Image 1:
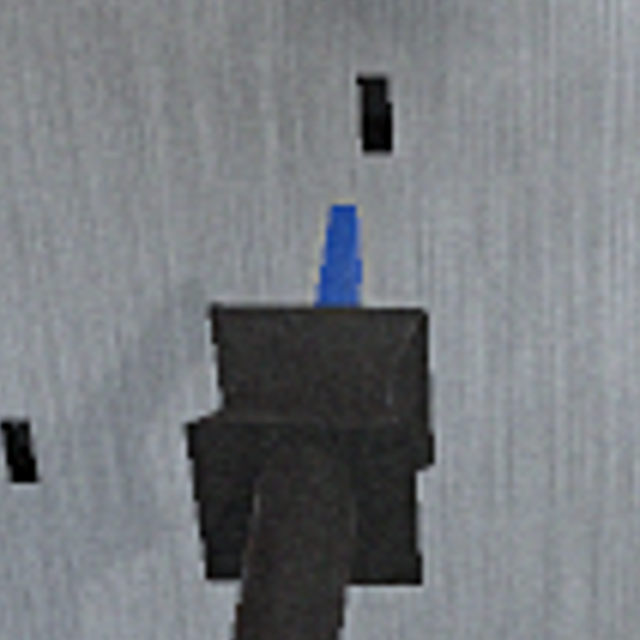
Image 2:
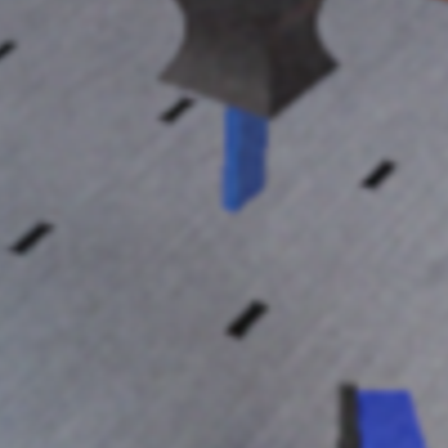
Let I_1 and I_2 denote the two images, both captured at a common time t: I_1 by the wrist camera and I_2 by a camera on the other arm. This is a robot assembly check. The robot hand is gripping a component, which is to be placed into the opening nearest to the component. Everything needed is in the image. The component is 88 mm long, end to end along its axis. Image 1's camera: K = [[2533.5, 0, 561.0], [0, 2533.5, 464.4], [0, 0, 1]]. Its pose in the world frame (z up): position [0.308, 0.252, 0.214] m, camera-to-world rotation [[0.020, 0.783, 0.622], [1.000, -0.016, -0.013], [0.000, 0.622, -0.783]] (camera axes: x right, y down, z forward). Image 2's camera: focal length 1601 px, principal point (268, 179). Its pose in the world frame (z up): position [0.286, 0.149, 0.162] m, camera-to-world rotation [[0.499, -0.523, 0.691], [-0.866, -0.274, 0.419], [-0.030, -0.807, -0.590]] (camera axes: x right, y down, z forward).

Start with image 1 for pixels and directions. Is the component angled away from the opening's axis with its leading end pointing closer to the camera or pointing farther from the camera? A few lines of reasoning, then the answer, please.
If it were straight, the component would be seen about 34° from end-on
It's seen about 40° from end-on
Its rear end leans 40 - 34 = 6° farther from the camera, so its leading end points closer to the camera
Answer: closer
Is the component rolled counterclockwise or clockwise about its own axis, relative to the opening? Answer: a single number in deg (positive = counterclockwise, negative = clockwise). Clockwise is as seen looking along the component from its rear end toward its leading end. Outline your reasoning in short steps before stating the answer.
Across its leading end, its midline runs from (334, 237) to (359, 237)
Matched to the opening, that would run from (334, 237) to (359, 237)
So it's rolled about 0°
Answer: 0
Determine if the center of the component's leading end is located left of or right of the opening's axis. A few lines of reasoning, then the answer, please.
Leading end at (346, 237), opening at (375, 114)
Gap along the axis ≈ 20.8 mm
Pushed straight in, it lands at (362, 104)
Its miss has a component of 13.7 px left
Scale that way ≈ 11.64 px/mm
Offset = 13.7 / 11.64 = 1.2 mm
Answer: left
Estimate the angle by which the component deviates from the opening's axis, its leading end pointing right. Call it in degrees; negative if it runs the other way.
1
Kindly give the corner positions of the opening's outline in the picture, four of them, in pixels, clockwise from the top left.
(357, 75), (389, 75), (393, 153), (361, 153)
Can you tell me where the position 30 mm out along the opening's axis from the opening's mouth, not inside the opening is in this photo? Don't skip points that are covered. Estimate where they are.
(353, 314)
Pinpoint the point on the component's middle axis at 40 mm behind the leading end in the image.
(291, 607)
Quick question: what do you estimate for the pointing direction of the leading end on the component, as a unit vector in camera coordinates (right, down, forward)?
[0.03, -0.70, 0.72]
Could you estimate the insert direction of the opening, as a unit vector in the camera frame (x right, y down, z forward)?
[0.00, -0.62, 0.78]
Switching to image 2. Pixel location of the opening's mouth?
(247, 319)
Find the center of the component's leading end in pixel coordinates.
(243, 199)
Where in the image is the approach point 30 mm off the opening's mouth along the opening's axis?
(237, 131)
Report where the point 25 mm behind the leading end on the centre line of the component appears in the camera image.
(252, 16)
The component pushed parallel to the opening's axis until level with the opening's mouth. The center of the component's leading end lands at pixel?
(249, 326)
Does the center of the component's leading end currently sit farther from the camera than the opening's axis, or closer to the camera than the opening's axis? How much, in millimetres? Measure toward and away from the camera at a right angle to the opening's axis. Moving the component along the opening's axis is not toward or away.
closer, 1.4 mm
